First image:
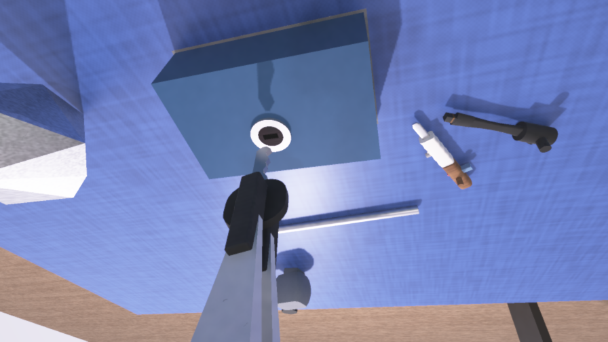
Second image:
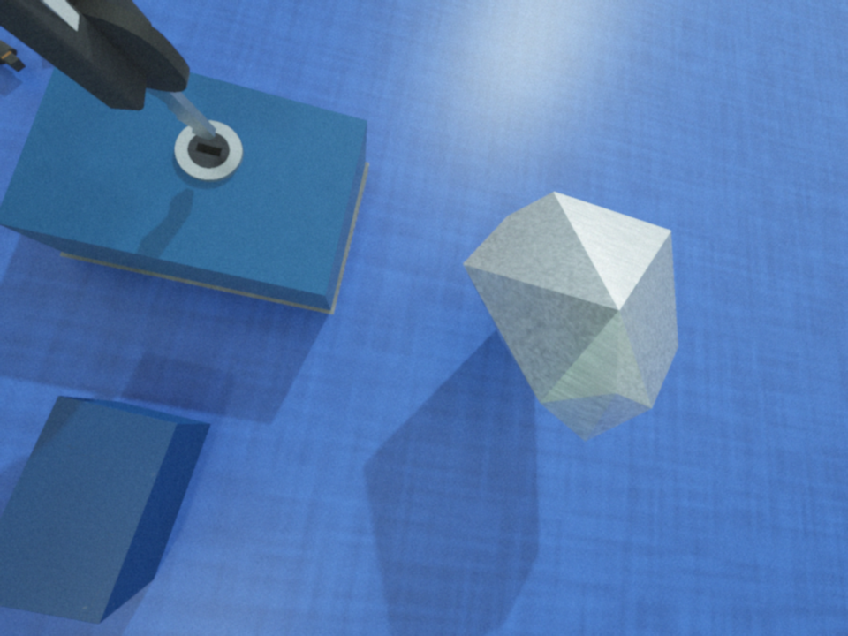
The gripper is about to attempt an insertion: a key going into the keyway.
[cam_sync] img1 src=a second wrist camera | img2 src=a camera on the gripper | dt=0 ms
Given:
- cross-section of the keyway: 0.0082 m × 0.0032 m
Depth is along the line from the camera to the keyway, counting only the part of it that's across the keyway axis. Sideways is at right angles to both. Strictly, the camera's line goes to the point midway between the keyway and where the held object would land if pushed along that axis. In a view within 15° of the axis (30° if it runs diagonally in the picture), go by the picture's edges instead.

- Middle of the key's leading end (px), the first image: x=265, y=148
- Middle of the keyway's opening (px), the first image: x=270, y=136
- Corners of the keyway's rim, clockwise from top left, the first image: x=262, y=135, x=277, y=133, x=278, y=137, x=264, y=139
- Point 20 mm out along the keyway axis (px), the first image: x=264, y=162
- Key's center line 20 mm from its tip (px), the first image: x=261, y=171
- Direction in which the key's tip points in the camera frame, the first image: [0.00, -0.58, 0.82]
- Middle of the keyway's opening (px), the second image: x=208, y=149
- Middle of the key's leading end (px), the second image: x=208, y=135
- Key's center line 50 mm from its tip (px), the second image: x=93, y=24
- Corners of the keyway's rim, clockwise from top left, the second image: x=197, y=142, x=222, y=148, x=219, y=157, x=195, y=150
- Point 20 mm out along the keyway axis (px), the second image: x=186, y=114
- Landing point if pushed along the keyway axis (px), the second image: x=216, y=148
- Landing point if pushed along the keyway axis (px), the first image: x=267, y=138
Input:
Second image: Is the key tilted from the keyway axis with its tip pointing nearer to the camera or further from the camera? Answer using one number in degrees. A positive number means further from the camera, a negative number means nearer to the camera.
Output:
0.6
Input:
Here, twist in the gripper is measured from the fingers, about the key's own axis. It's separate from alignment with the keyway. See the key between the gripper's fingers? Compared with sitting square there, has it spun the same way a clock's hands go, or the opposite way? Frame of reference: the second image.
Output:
It has spun the same way as a clock's hands, by 6.6°.
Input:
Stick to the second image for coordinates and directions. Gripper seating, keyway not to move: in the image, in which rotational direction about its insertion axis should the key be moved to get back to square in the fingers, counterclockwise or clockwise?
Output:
Counterclockwise
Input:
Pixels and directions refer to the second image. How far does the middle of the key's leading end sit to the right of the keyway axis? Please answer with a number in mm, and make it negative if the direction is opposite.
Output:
2.3
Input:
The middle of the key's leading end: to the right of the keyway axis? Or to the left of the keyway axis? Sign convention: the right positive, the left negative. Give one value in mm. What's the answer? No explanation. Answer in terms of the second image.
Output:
2.3
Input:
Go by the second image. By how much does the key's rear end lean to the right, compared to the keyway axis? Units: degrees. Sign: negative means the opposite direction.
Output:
-9.6
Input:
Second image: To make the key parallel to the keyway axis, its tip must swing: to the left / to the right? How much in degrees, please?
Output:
Left, 9.6°
